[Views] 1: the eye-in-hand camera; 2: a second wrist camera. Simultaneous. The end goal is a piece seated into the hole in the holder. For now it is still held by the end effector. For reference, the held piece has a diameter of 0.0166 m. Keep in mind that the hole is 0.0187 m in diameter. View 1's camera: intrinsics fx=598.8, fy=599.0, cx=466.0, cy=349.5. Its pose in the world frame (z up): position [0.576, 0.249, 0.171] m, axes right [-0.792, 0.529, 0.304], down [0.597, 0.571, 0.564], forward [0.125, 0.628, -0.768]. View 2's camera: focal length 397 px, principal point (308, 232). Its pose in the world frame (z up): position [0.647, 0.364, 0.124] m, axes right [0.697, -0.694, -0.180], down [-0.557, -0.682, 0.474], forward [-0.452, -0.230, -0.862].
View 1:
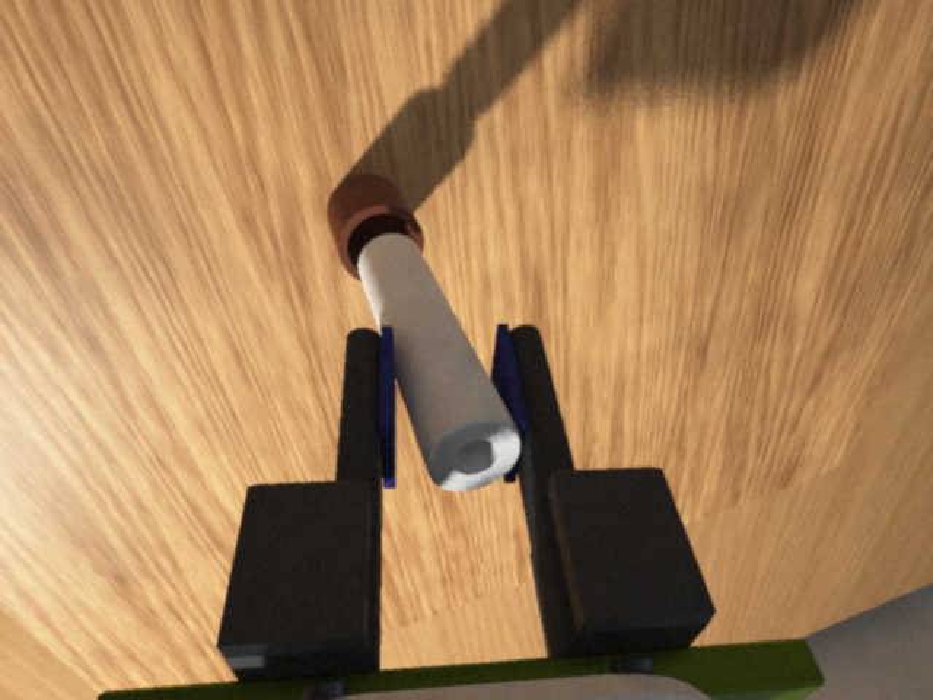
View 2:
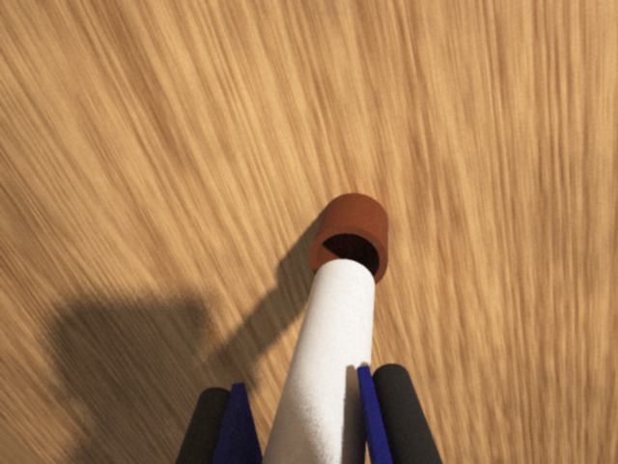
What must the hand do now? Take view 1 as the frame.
It's lined up and straight, so slide it straight in.
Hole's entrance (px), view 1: (382, 246)
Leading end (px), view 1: (390, 263)
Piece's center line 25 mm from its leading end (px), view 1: (413, 315)
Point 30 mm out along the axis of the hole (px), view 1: (407, 302)
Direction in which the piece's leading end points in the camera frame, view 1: [-0.30, -0.57, 0.77]
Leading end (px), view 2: (344, 285)
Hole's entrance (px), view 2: (347, 260)
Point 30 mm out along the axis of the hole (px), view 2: (335, 330)
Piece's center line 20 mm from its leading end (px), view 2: (335, 336)
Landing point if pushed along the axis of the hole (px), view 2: (348, 262)
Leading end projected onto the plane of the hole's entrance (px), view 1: (381, 244)
